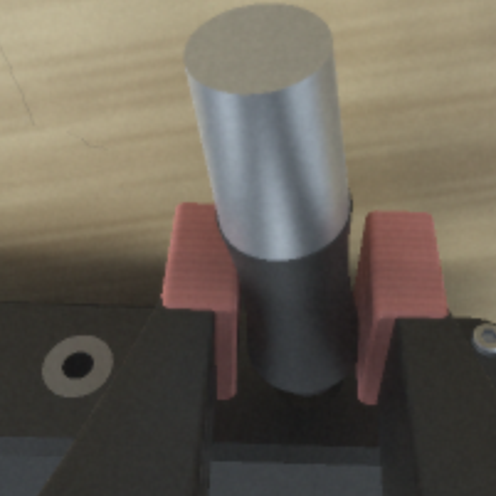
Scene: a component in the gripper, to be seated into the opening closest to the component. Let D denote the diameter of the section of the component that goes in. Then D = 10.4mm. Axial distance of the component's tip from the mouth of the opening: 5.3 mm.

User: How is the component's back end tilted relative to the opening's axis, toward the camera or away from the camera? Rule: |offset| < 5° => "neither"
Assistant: neither
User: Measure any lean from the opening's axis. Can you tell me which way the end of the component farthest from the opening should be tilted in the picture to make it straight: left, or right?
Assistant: Right
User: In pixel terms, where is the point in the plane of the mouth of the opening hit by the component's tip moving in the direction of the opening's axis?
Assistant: [306, 383]
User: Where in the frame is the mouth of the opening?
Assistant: [307, 373]
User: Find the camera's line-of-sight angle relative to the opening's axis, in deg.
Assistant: 32
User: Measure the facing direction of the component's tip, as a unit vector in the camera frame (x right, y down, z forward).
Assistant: [0.10, 0.77, 0.62]
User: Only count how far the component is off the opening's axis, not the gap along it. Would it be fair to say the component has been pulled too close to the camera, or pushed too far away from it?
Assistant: pulled
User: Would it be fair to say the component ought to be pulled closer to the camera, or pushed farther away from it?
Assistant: pushed
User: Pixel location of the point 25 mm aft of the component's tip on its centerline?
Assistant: [290, 249]
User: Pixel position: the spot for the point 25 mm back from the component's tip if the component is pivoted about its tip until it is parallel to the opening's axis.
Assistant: [322, 247]
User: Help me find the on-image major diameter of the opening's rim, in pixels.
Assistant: 74
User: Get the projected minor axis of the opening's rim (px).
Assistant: 66
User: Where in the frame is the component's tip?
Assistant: [309, 362]
